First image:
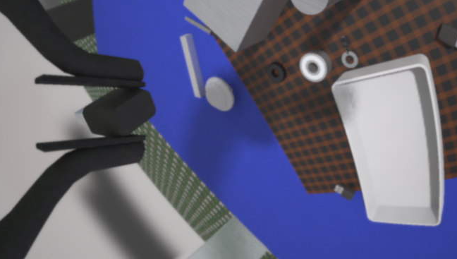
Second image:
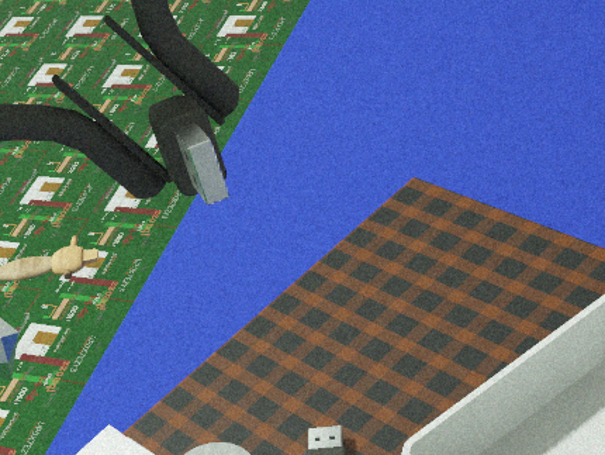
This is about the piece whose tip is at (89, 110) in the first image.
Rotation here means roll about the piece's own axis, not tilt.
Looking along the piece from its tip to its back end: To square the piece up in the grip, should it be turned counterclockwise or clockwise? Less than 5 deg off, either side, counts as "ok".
counterclockwise
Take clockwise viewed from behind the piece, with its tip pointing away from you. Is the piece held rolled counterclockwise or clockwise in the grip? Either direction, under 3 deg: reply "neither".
counterclockwise
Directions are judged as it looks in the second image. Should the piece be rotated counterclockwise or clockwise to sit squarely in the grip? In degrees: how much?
28 deg counterclockwise
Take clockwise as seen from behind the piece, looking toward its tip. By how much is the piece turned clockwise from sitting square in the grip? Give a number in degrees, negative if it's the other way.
-28
